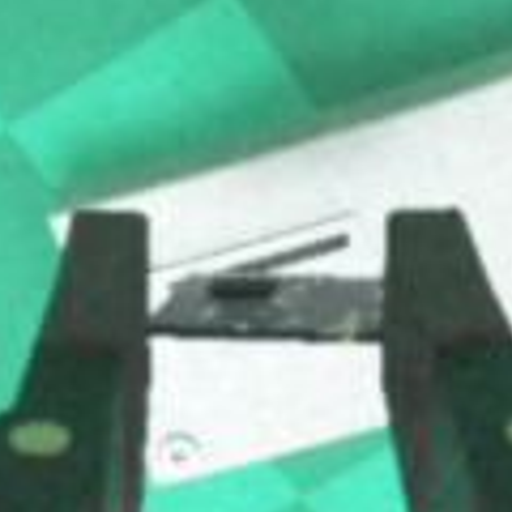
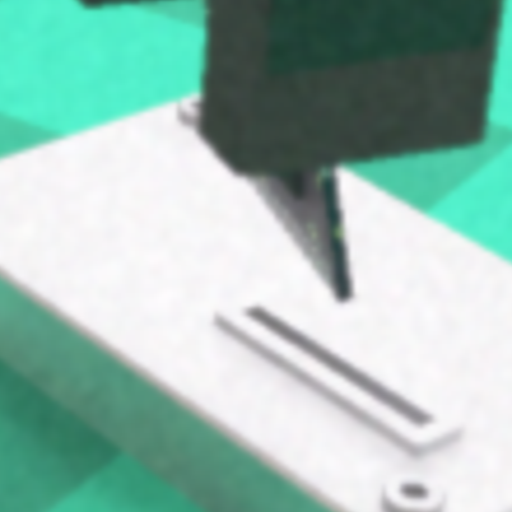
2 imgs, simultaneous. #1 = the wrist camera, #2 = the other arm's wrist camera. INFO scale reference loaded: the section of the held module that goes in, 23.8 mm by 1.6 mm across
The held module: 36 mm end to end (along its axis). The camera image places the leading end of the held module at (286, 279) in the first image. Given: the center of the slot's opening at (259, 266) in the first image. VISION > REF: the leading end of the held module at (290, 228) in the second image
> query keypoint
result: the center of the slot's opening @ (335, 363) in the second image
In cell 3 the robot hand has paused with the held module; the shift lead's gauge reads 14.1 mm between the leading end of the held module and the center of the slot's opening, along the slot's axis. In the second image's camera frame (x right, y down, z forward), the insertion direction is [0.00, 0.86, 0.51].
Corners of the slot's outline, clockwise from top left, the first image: (165, 282), (347, 230), (353, 247), (172, 299)
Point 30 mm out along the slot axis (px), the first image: (266, 373)
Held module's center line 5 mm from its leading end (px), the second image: (284, 188)
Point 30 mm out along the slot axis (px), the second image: (368, 82)
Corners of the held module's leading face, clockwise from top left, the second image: (230, 160), (245, 154), (355, 300), (339, 307)
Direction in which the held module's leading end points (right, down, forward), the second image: [0.23, 0.73, 0.65]
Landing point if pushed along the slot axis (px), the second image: (277, 355)
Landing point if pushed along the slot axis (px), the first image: (282, 234)
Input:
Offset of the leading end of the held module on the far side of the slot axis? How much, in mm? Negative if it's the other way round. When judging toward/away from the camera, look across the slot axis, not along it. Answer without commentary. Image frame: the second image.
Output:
0
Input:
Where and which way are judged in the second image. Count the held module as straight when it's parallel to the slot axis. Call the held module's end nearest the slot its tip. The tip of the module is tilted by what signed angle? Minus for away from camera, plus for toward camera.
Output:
-14°
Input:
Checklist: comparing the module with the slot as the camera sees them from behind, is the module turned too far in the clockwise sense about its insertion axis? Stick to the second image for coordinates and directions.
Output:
Yes
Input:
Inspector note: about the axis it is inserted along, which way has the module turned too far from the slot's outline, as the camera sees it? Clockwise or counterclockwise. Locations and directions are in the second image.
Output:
clockwise
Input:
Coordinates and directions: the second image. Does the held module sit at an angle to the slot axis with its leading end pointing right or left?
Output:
Right
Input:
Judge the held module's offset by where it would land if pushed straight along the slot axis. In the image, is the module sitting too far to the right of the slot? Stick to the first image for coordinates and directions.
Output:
Yes
